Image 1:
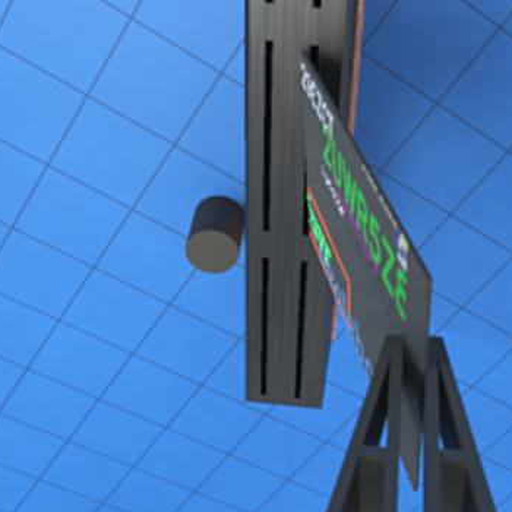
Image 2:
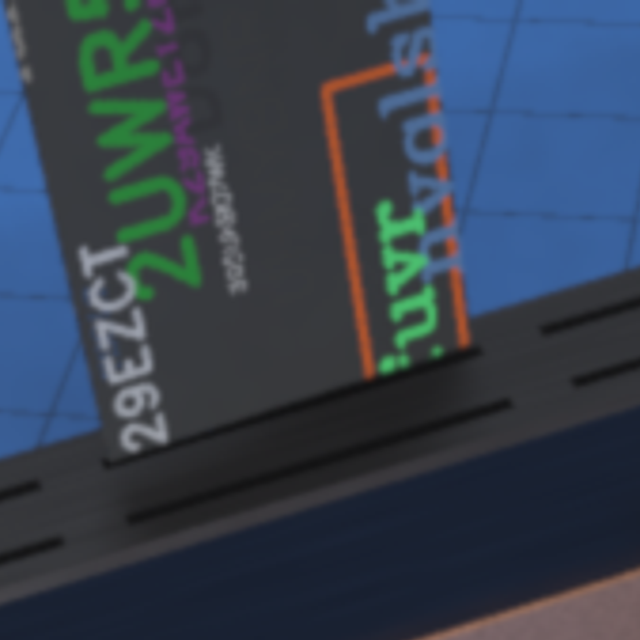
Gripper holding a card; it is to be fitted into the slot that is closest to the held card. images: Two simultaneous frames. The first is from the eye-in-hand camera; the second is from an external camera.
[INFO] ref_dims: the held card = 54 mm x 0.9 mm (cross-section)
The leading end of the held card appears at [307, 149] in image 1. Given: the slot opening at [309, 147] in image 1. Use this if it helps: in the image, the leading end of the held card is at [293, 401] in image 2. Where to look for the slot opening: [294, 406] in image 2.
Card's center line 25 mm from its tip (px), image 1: [332, 203]
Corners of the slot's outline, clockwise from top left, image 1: [310, 45], [319, 46], [309, 234], [301, 234]
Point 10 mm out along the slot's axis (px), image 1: [305, 166]
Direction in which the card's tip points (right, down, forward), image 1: [-0.29, -0.58, 0.76]
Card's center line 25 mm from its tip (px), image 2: [262, 225]
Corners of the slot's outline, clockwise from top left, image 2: [102, 459], [476, 345], [482, 355], [107, 469]
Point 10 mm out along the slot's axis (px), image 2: [289, 352]
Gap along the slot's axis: 1.6 mm
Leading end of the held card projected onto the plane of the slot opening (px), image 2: [294, 409]
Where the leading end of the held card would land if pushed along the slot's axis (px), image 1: [307, 146]
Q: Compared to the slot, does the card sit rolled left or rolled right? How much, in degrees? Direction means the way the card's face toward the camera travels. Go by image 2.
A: 5° right
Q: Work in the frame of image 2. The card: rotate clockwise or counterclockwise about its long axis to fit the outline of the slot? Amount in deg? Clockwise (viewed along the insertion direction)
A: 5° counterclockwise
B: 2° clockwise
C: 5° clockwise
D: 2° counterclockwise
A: C
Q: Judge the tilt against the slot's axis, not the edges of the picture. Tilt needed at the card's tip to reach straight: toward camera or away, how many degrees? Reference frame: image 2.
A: Away, 20°
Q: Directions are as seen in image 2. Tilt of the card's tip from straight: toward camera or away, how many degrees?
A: Toward, 20°
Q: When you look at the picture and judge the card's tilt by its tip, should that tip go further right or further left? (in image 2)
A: The tip should go further left.
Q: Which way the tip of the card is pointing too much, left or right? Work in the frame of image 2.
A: It points too much to the right.
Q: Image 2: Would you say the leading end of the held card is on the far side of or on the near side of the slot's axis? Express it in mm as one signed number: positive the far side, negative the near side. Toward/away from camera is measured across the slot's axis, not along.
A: -0.5
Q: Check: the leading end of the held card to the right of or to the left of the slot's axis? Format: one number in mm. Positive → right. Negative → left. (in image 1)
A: -0.5
